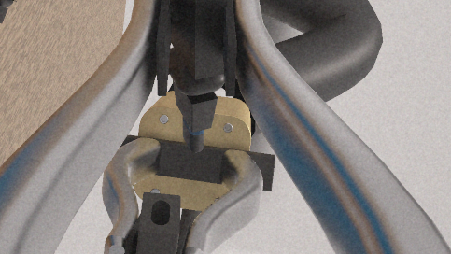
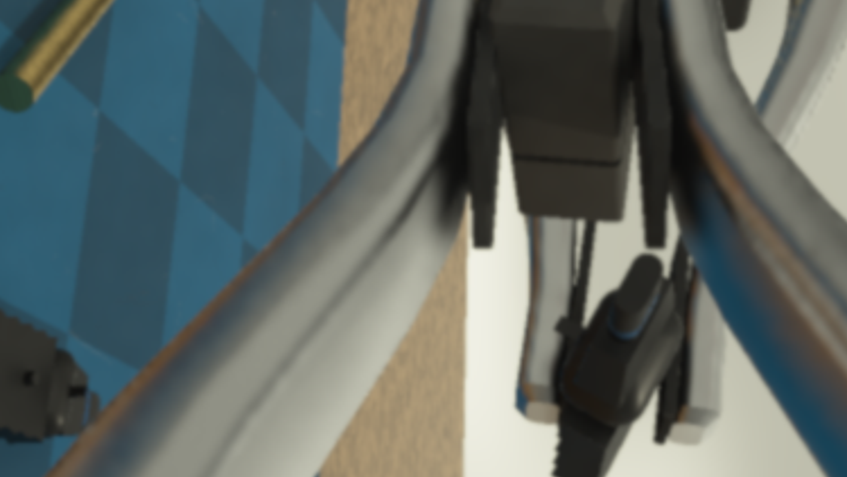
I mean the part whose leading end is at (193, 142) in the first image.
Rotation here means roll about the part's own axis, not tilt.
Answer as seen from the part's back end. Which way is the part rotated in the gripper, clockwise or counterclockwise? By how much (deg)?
Counterclockwise, 21.0°
